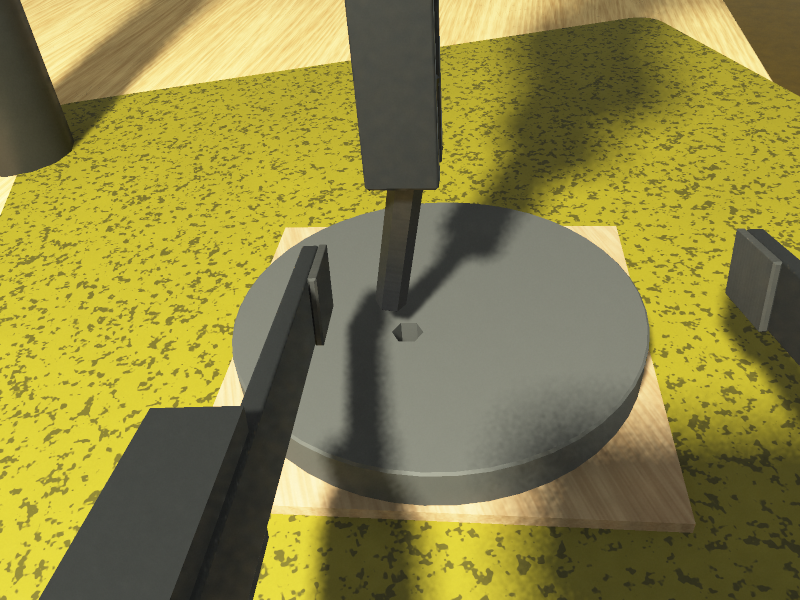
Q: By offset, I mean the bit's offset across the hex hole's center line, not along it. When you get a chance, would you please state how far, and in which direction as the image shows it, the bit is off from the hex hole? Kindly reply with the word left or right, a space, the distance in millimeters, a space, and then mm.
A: left 4.1 mm
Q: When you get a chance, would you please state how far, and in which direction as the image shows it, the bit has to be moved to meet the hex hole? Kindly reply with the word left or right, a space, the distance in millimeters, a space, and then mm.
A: right 4.1 mm
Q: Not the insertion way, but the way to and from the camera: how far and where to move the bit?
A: 2.6 mm closer to the camera
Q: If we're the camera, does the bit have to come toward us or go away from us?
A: toward us
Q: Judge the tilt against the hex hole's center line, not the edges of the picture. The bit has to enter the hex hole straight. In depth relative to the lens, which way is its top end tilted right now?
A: Toward the lens
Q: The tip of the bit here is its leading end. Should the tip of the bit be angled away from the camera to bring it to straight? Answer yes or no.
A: no
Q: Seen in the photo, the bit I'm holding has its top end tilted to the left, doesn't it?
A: No
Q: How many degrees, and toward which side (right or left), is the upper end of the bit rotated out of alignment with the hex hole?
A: 10° to the right
